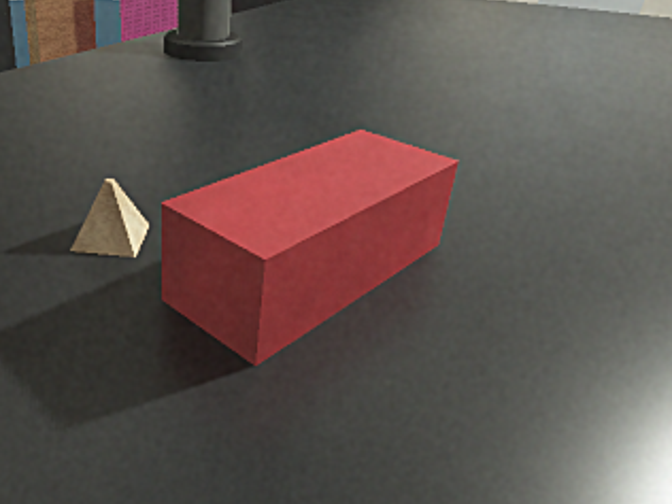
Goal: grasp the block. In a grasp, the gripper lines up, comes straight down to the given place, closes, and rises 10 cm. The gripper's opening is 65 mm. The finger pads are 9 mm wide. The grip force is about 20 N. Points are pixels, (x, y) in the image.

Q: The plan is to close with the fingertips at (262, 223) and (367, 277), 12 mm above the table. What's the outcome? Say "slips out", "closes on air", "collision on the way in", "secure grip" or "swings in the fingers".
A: secure grip
